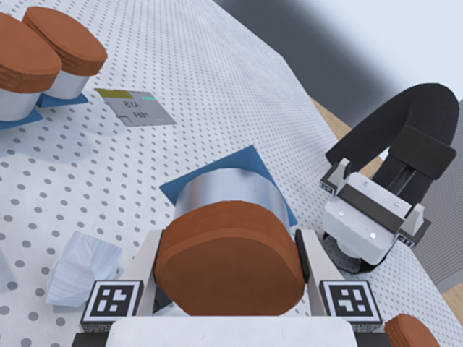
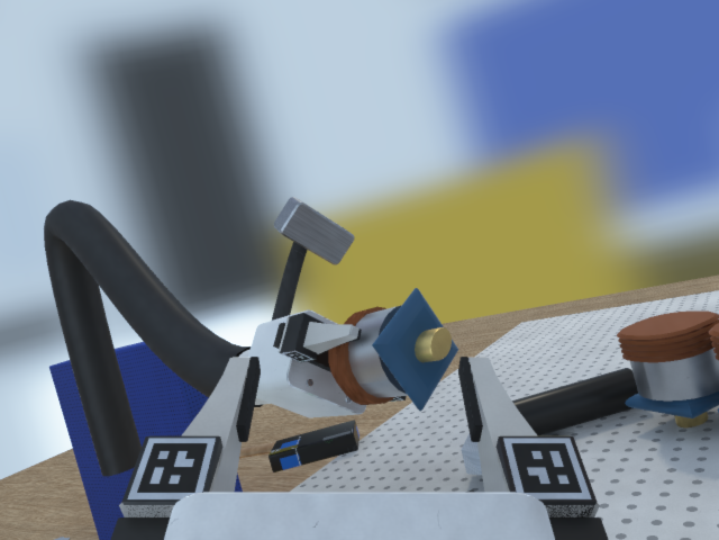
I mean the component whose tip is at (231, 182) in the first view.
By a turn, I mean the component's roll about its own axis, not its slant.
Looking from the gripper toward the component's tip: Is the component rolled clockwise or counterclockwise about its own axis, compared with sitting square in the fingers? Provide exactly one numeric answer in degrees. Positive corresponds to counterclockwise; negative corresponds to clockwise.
28.0
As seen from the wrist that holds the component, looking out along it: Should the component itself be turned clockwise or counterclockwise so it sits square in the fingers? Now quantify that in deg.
clockwise, 28.0°
